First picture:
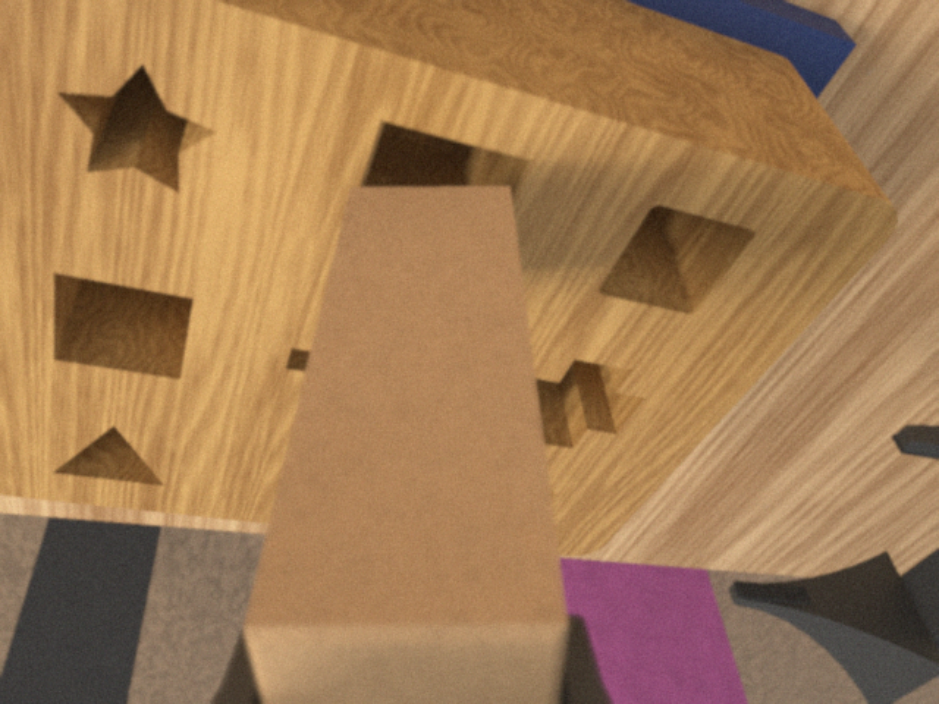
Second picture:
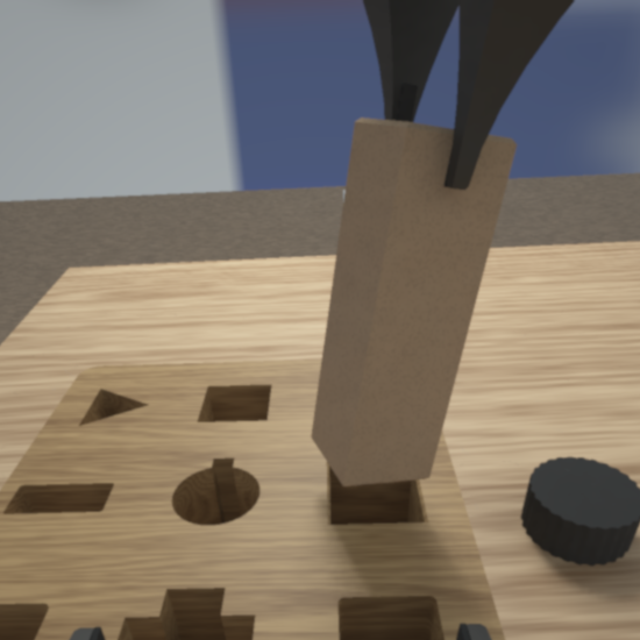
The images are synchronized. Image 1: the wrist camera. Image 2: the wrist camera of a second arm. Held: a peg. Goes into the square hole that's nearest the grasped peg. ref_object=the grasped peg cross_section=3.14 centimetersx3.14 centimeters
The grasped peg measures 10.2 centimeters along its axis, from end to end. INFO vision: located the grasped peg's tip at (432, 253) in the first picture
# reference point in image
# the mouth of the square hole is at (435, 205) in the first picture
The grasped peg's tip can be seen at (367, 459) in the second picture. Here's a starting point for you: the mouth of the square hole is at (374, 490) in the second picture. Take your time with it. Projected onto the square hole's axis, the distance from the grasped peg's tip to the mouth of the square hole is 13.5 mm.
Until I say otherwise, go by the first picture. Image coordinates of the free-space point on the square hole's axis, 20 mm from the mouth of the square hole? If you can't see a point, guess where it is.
(441, 265)
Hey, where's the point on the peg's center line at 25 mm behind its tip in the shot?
(429, 320)
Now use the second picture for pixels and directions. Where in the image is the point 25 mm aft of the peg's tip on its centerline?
(380, 394)
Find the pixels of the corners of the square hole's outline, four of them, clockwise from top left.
(329, 463), (412, 461), (425, 520), (330, 522)
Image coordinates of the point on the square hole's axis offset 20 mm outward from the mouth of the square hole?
(375, 445)
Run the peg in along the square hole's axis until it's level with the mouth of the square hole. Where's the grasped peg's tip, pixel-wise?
(366, 489)
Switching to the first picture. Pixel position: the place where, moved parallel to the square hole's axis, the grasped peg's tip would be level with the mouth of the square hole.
(428, 213)
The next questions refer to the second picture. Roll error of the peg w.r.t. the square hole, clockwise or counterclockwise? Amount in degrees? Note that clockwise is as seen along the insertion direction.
Counterclockwise, 19°
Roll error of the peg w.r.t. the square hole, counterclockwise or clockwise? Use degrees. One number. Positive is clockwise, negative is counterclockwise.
-19
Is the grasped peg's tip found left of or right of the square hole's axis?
Left
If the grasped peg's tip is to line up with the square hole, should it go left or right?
Right
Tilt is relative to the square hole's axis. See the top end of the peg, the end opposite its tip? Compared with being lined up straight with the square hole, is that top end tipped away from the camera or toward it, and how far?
Away from the camera, 8 degrees.
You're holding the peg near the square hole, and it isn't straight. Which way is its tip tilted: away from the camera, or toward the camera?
toward
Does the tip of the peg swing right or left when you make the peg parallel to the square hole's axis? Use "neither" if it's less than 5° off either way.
Right
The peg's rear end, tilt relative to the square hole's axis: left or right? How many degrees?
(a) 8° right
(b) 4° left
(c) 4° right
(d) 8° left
a
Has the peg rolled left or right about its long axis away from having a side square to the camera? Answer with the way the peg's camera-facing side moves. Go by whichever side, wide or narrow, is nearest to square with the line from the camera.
Right
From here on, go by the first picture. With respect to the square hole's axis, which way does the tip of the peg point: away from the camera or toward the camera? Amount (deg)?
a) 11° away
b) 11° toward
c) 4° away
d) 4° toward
a
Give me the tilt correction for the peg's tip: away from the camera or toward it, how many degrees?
Toward the camera, 11°
